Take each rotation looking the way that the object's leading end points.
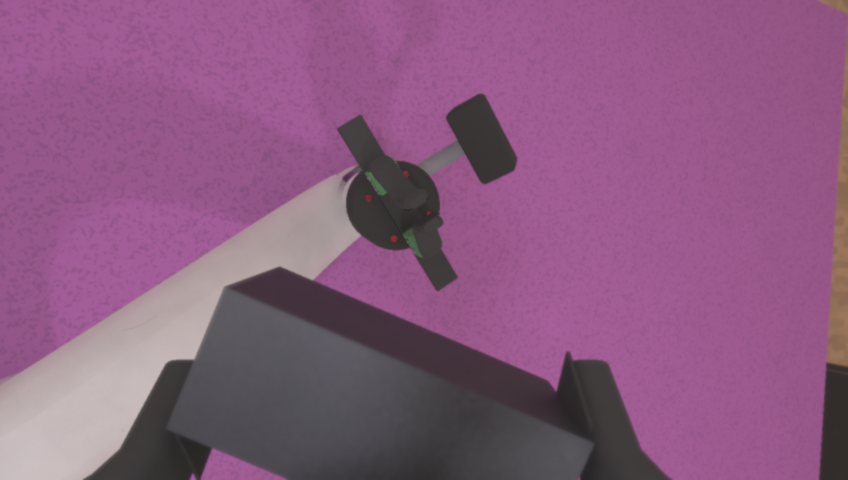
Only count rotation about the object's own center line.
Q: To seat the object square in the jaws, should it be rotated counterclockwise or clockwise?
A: counterclockwise
